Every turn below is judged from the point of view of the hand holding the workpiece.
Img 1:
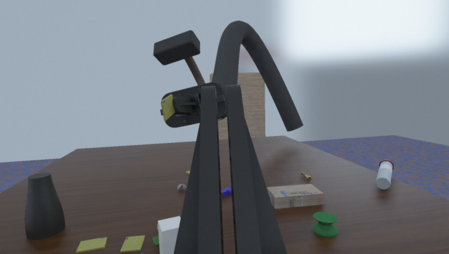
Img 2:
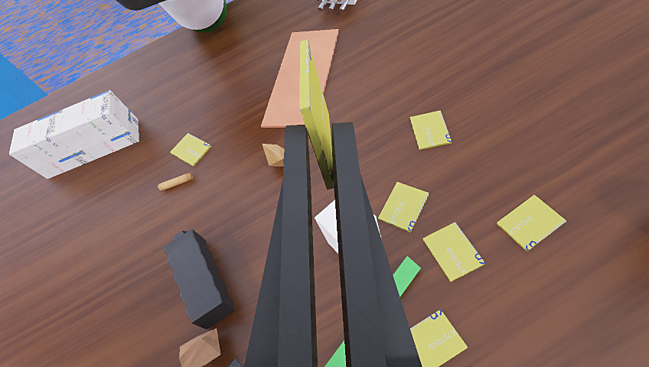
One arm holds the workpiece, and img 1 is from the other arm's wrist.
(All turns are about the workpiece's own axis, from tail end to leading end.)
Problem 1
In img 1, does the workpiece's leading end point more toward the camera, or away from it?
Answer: Toward
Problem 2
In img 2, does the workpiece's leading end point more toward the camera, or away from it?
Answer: Away
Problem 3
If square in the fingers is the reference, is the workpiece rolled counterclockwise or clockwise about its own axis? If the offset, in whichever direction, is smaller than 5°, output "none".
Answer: Counterclockwise
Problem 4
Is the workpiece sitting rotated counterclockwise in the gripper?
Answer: Yes
